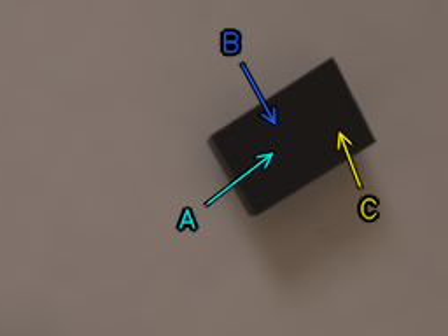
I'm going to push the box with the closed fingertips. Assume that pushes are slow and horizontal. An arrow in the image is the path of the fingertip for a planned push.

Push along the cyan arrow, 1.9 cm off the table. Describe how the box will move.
It slides along with almost no turn.

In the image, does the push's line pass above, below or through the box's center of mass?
Through it

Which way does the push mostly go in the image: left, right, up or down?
right
